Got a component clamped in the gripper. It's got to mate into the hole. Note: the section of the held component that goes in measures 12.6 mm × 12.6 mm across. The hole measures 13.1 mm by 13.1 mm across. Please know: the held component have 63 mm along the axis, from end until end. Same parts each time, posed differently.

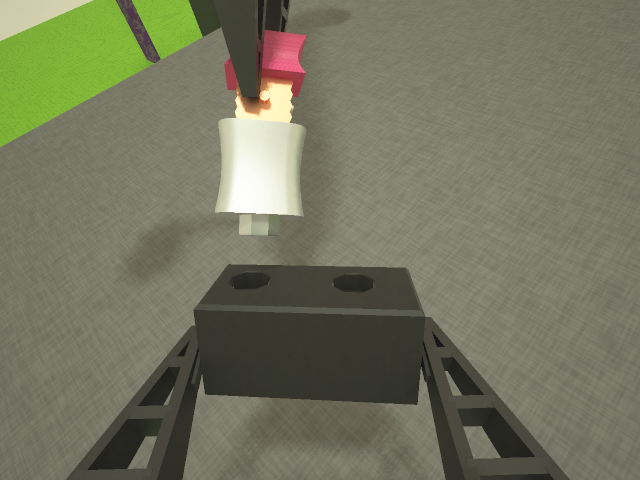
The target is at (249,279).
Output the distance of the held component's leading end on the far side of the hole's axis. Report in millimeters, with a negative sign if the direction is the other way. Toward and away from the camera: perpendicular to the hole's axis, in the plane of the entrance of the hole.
0.9

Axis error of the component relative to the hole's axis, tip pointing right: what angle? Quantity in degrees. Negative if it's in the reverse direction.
-6
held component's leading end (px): (258,236)
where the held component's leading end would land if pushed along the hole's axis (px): (261,277)
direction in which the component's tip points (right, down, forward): [-0.03, 1.00, -0.06]

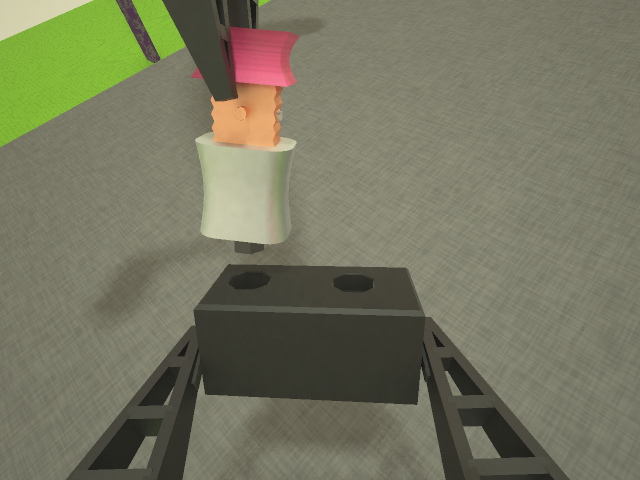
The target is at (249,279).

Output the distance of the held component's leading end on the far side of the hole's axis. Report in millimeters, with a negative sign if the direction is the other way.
4.4

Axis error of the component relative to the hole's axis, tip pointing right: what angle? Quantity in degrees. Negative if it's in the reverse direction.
-4
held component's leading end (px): (247,244)
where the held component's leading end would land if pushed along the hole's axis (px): (249,274)
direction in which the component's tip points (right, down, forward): [-0.08, 0.90, 0.43]

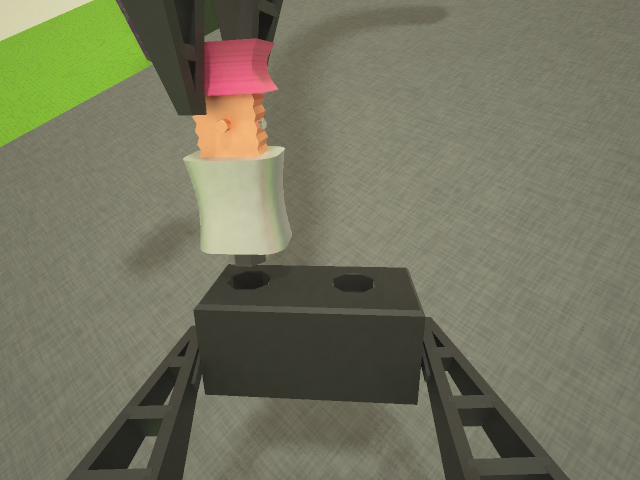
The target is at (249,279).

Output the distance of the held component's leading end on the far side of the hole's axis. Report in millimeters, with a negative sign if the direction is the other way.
1.9

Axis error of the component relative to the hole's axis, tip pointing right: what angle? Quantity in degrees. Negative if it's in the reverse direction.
3
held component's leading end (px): (249,257)
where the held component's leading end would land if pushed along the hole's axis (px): (251,277)
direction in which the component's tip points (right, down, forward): [0.05, 0.92, 0.40]

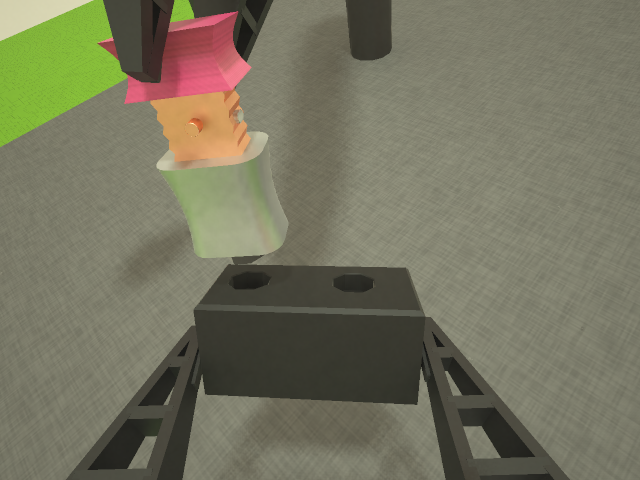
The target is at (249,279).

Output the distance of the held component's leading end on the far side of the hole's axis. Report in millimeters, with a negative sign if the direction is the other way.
-2.6

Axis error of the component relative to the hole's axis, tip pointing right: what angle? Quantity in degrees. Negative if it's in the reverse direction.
11
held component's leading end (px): (247,251)
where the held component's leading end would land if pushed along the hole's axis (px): (250,283)
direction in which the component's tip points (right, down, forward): [0.14, 0.79, 0.59]

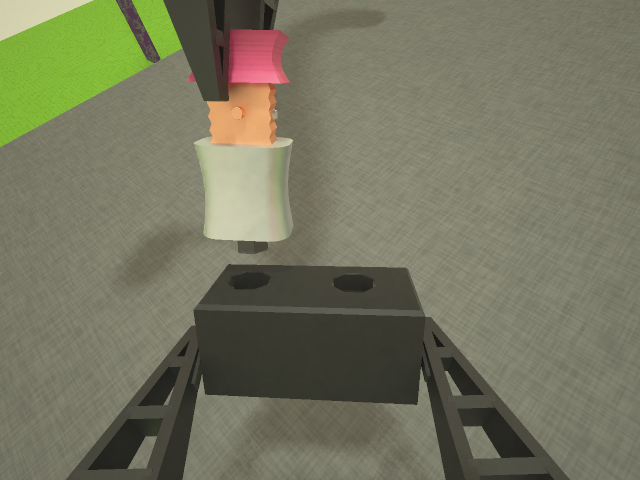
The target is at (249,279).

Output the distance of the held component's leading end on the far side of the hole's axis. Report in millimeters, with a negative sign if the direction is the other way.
5.0

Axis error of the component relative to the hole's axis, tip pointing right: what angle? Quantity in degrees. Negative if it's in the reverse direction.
-1
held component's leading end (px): (250,246)
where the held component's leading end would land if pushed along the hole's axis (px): (252,273)
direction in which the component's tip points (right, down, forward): [-0.02, 0.92, 0.39]

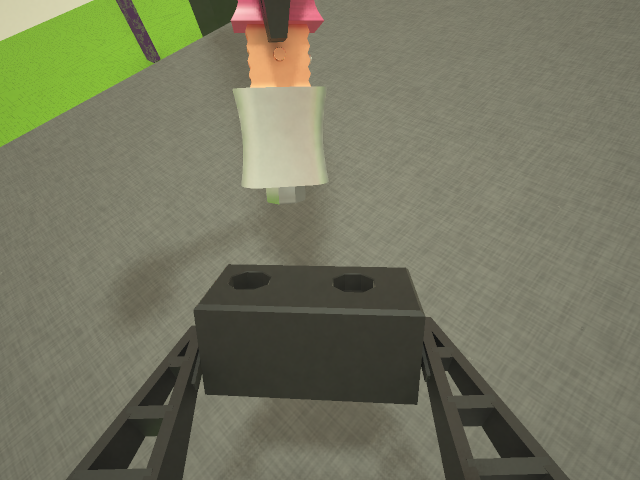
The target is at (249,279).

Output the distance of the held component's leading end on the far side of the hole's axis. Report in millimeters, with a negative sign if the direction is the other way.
7.5

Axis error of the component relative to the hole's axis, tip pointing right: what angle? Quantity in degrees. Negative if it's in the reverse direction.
1
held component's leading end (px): (285,199)
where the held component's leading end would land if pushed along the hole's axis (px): (288,267)
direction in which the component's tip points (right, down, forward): [0.03, 0.95, 0.32]

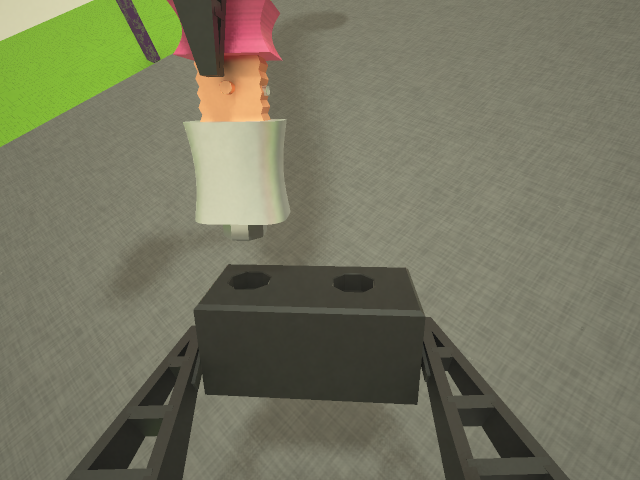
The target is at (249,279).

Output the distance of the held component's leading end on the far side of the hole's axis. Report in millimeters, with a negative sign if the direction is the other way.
0.0

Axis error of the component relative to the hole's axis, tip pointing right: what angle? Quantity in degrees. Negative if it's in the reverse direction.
0
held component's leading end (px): (246,234)
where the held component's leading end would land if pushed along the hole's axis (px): (249,279)
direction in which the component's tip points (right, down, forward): [0.01, 0.95, 0.32]

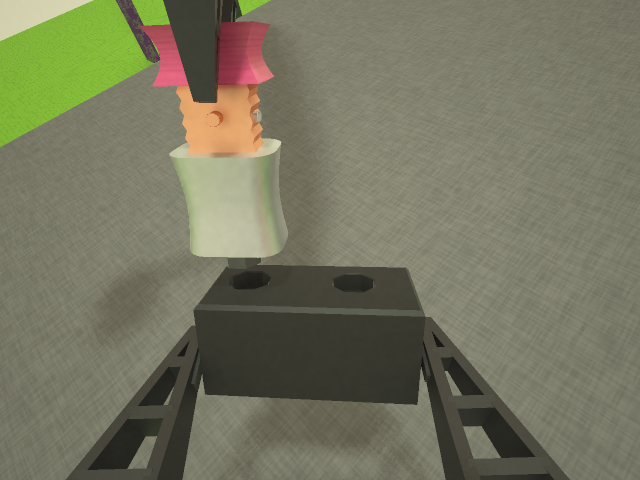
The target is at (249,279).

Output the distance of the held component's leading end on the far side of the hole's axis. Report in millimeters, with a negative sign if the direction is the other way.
-4.8

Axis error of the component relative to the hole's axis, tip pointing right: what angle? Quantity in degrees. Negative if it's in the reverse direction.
3
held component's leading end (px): (243,258)
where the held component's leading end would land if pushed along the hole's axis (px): (245,286)
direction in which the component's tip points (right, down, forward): [0.03, 0.89, 0.46]
